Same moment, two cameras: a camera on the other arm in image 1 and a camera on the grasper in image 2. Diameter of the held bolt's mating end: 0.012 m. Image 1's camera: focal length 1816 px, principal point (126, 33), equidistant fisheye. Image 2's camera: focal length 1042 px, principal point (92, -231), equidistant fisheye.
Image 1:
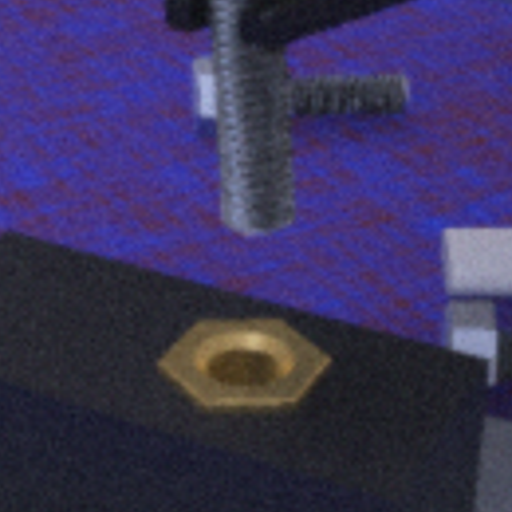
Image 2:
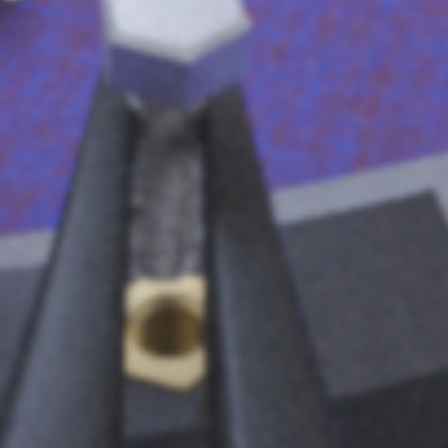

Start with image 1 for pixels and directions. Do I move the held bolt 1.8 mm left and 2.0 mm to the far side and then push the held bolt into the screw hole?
No. That move goes the wrong way. Tilt the held bolt's rear end 4.6° right and 2.7° to the near side, pivoting on its leading end. Move the held bolt 1.8 mm left and 2.0 mm to the near side. Then push it straight in.
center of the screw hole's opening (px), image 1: (244, 358)
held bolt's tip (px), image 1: (259, 219)
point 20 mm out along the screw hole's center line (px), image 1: (247, 254)
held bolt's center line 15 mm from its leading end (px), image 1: (254, 133)
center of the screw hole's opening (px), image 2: (171, 325)
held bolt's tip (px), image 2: (161, 258)
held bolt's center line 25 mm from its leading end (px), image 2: (166, 161)
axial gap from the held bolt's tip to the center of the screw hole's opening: 25.4 mm
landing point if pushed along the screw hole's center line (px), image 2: (168, 336)
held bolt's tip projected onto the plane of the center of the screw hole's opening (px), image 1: (255, 352)
